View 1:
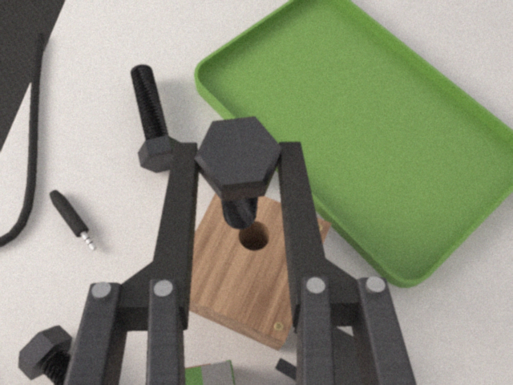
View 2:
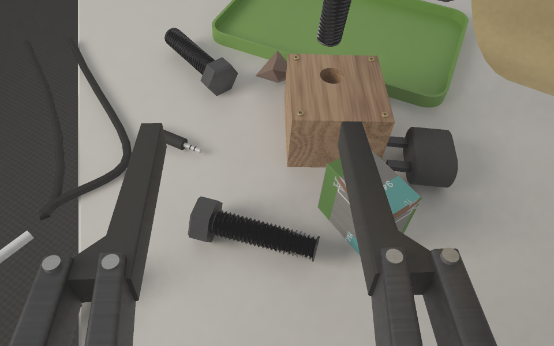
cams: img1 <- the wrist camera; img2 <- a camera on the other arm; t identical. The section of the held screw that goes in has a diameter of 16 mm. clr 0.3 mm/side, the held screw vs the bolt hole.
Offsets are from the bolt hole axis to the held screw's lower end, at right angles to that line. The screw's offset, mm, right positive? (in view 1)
-7.4 mm
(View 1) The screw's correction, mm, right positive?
7.4 mm
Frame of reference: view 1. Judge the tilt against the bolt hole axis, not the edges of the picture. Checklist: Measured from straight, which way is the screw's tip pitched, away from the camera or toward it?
The tip is pitched 5° away from the camera.
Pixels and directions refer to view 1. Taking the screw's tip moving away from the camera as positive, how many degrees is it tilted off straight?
5°
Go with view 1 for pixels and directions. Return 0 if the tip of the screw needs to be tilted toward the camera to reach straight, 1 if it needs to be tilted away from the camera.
0
